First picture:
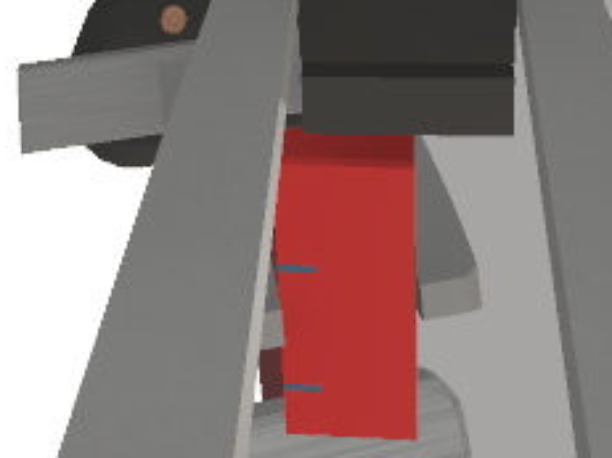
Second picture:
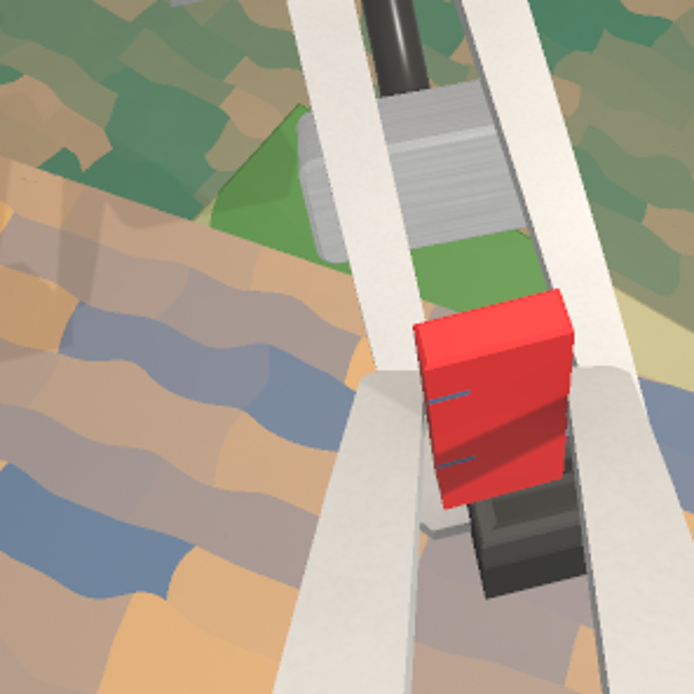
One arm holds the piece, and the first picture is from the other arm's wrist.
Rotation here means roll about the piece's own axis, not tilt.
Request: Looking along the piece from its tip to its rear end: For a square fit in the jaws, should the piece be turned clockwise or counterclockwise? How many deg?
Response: 13.7° counterclockwise
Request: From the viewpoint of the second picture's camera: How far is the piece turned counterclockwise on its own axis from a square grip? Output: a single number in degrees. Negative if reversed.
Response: 13.7
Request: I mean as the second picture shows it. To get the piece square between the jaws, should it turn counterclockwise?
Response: No
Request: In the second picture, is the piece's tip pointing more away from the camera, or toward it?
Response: Away
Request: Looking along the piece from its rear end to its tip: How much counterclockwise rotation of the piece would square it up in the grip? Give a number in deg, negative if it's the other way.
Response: -13.7
